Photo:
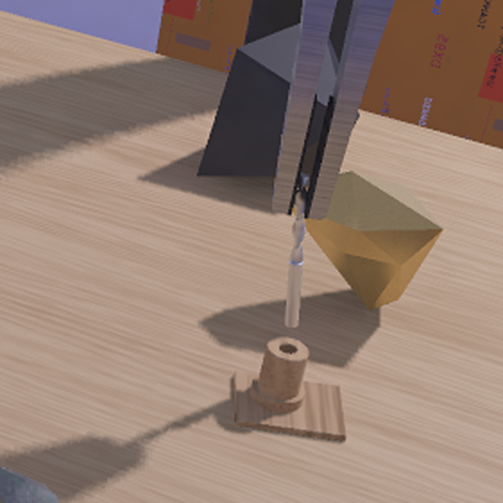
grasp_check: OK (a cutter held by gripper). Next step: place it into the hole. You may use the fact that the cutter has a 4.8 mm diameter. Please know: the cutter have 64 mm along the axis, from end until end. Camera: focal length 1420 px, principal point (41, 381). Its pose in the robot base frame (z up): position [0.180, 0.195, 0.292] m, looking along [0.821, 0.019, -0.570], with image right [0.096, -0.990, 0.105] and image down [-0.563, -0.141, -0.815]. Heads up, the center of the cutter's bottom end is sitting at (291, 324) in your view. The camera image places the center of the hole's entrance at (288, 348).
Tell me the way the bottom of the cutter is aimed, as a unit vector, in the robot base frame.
[0.12, -0.15, -0.98]
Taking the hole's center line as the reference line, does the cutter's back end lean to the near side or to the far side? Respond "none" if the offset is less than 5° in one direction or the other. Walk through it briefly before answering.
If it were straight, the cutter would be seen about 59° from end-on
It's seen about 51° from end-on
Its back end leans 59 - 51 = 8° to the near side, so its bottom points to the far side
So: near side
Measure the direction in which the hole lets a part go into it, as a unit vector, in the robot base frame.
[0.00, 0.00, -1.00]
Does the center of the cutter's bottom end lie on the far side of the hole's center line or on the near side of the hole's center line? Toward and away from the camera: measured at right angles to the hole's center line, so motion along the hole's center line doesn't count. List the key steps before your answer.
Bottom at (291, 324), hole at (288, 348)
Gap along the axis ≈ 1.8 mm
Pushed straight in, it lands at (290, 328)
Its miss has a component of 19.5 px to the far side
Scale that way ≈ 1.46 px/mm
Offset = 19.5 / 1.46 = 13.4 mm
So: far side
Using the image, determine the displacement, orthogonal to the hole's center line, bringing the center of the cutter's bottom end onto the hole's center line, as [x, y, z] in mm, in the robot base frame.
[-13.3, 1.5, 0.0]
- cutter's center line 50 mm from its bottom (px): (299, 209)
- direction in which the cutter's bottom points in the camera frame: [0.06, 0.75, 0.66]
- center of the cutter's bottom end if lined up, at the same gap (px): (289, 344)
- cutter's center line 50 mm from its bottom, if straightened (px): (321, 201)
